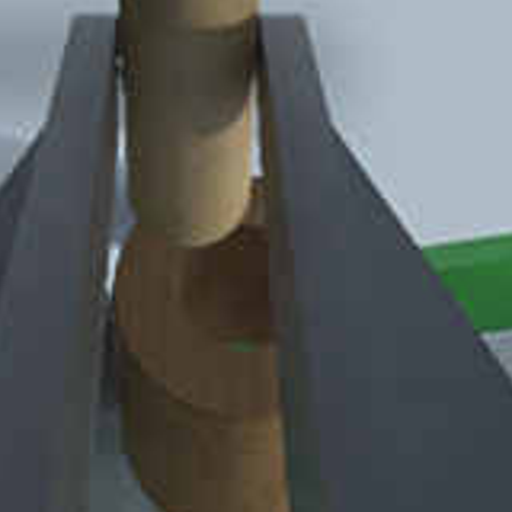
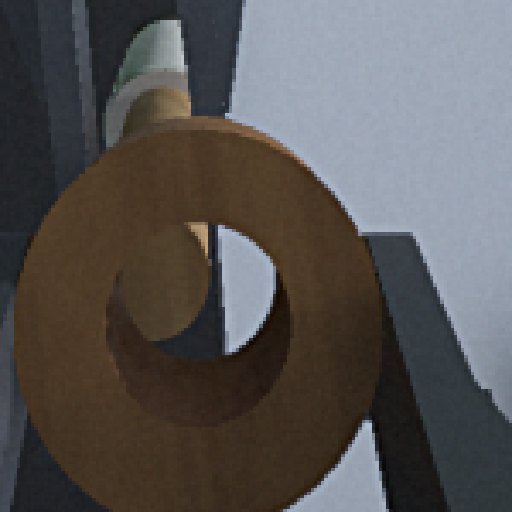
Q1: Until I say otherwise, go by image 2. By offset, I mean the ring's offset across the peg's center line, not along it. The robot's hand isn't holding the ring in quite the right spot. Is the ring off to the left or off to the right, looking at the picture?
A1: It's off to the right.

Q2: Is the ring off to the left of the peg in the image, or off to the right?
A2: It's off to the right.

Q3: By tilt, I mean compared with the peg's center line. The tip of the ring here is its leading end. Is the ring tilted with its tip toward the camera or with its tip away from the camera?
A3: It's tilted 8° with its tip away from the camera.

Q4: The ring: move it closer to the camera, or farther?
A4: Farther

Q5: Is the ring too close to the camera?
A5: Yes.

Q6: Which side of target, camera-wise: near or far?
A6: Near.
